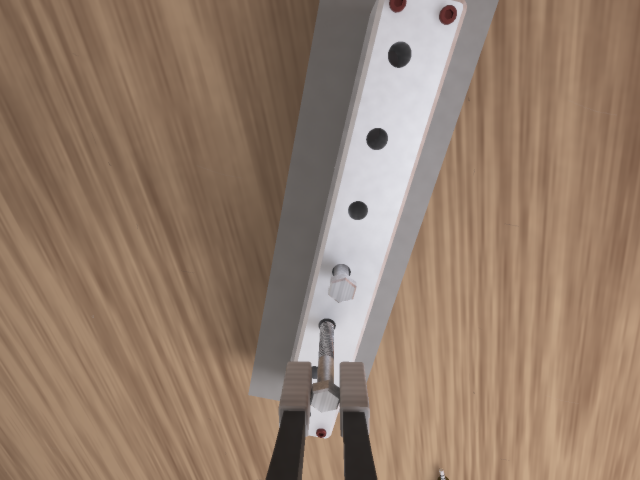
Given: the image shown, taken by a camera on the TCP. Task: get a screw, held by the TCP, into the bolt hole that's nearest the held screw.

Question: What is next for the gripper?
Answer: Move the screw 1 mm nearer to the camera. Then push it straight in.
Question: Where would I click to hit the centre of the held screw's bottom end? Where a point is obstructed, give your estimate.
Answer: (327,326)
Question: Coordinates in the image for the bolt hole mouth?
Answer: (327,325)
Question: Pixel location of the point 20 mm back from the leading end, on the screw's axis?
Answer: (326,359)
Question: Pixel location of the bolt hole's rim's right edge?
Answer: (335,326)
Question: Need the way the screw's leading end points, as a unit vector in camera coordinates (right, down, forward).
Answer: [0.04, -0.38, 0.92]
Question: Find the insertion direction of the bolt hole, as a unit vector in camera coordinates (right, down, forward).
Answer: [0.04, -0.38, 0.92]
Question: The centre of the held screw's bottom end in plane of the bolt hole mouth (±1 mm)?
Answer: Yes
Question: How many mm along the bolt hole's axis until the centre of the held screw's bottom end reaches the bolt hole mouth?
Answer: 0 mm
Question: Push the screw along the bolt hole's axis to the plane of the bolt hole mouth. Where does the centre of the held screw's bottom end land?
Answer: (327,326)
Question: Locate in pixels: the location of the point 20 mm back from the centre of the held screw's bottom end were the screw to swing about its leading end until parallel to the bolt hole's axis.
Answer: (326,359)
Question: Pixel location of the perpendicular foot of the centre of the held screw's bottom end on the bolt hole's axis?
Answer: (327,325)
